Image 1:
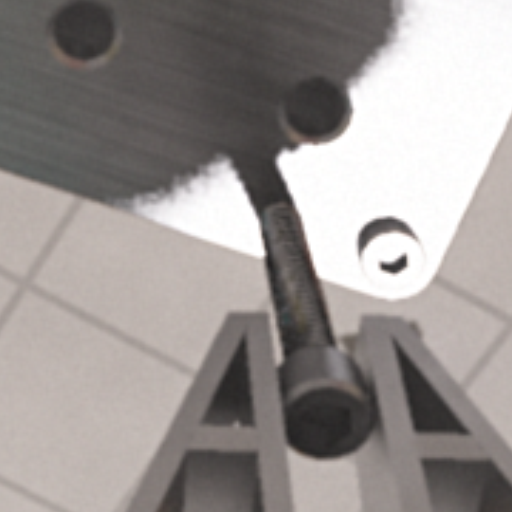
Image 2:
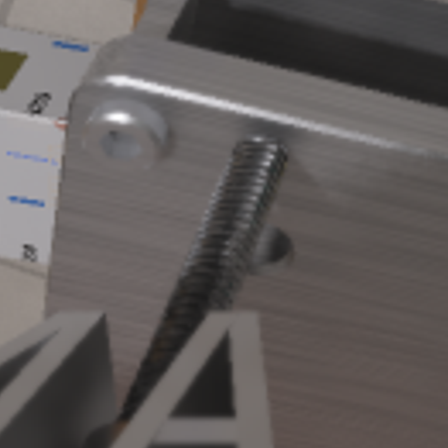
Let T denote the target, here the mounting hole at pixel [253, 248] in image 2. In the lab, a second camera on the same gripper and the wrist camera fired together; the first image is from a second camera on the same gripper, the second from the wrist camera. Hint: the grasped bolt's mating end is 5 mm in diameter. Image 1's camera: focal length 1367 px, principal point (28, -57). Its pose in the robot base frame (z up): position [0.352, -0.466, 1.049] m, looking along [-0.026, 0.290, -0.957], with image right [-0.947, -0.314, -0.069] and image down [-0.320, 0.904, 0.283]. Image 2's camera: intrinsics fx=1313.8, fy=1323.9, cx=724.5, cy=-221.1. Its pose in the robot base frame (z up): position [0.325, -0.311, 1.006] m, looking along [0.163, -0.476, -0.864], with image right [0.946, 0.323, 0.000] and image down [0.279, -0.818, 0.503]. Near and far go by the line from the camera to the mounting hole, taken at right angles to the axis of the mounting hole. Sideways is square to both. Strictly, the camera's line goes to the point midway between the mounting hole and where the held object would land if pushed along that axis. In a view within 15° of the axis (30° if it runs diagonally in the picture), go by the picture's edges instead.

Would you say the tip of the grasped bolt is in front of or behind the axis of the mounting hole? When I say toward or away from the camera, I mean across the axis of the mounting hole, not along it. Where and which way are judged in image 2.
in front
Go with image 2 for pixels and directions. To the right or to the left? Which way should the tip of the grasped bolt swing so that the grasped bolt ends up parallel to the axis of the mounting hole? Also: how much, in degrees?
0 deg
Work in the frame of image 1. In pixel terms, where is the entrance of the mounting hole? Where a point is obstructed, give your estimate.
(316, 112)
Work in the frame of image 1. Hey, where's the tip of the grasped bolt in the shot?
(281, 223)
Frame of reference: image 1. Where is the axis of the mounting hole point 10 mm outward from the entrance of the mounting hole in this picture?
(330, 155)
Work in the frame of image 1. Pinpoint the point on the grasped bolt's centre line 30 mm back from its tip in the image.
(320, 398)
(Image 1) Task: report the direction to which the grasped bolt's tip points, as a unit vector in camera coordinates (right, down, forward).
[0.07, -0.28, 0.96]
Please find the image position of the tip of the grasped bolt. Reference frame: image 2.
(261, 154)
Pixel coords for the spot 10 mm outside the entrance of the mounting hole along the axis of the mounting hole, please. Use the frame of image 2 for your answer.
(218, 341)
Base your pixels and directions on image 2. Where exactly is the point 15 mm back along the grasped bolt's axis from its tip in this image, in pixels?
(204, 296)
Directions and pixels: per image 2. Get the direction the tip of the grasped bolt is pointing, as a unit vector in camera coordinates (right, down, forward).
[0.00, -0.50, 0.86]
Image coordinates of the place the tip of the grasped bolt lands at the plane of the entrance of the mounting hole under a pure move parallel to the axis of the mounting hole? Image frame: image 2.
(262, 152)
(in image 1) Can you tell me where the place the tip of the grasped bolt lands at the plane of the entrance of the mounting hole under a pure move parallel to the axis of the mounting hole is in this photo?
(281, 222)
